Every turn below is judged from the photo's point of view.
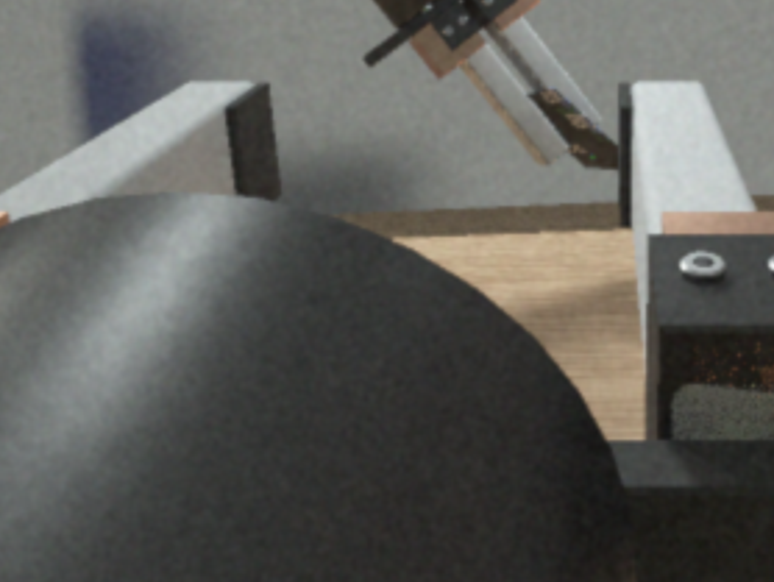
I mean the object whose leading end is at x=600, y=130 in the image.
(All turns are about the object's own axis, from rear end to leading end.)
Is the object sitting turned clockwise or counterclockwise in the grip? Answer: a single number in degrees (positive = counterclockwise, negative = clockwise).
+10
